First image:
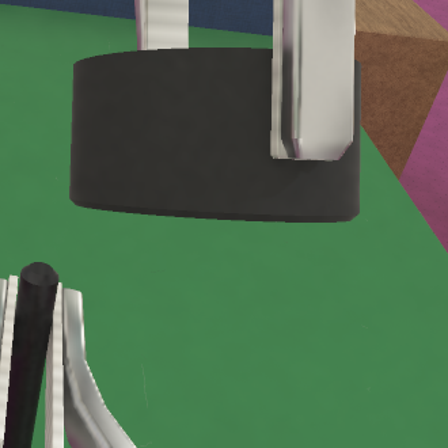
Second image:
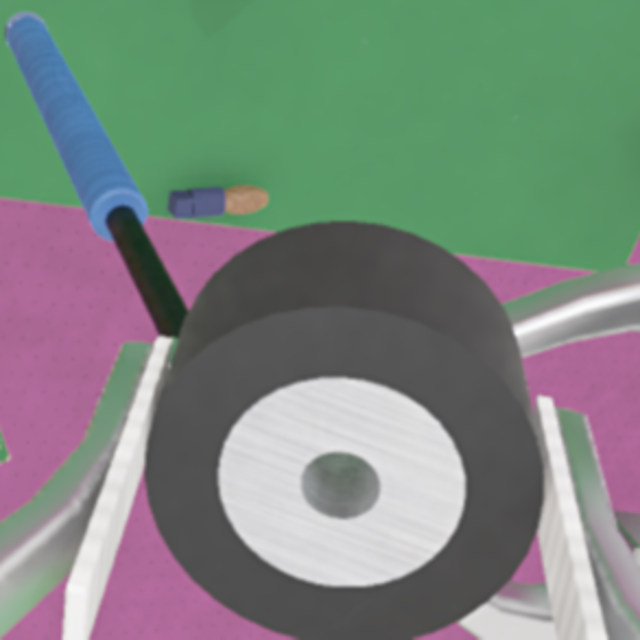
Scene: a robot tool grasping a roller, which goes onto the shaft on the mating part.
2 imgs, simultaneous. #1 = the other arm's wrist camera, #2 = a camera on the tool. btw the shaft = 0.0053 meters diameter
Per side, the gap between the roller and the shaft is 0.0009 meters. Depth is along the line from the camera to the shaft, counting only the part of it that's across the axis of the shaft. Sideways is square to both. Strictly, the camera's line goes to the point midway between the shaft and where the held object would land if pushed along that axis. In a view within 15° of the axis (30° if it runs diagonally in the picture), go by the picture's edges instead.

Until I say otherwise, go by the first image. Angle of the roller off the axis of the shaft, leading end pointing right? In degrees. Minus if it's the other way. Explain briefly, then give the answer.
Leading end at [205, 210]
10 mm back along its center line: [207, 132]
If it were straight, that would be at [223, 139]
The difference has a component of 13.6 px left
At about 8.31 px/mm, that's 13.6 / 8.31 = 1.6 mm
Its tail end leans asin(1.6 / 10) = 9° that way, so its leading end points right
Final answer: 9
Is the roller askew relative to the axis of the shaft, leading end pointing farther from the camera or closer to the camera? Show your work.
If it were straight, the roller would be seen about 65° from end-on
It's seen about 87° from end-on
Its tail end leans 87 - 65 = 22° farther from the camera, so its leading end points closer to the camera
Final answer: closer
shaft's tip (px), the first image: [41, 268]
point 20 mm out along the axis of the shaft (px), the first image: [61, 133]
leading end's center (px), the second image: [347, 374]
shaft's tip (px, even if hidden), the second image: [246, 463]
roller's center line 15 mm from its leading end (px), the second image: [341, 462]
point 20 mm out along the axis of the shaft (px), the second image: [308, 585]
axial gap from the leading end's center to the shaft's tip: 12.1 mm
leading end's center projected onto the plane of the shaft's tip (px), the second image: [304, 314]
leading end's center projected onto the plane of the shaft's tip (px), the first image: [186, 290]
